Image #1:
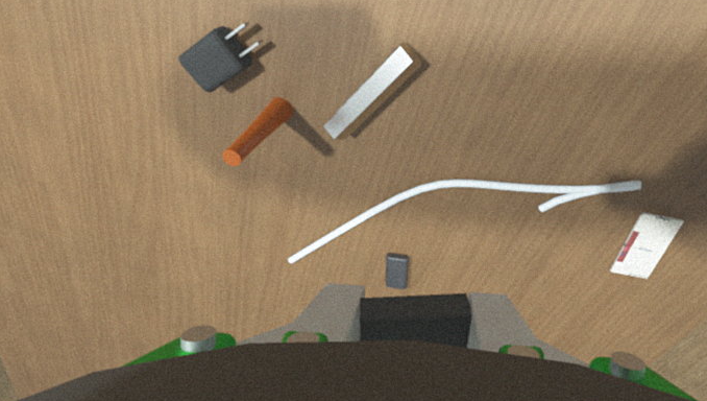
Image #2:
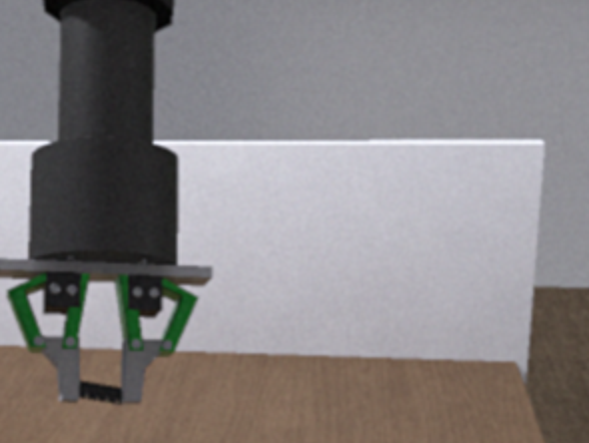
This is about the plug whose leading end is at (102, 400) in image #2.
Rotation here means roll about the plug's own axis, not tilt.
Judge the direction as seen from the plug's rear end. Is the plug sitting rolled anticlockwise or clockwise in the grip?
Anticlockwise
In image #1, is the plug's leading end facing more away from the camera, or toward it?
Away
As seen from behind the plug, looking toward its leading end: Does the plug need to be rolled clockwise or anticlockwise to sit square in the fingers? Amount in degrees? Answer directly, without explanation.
8 degrees clockwise
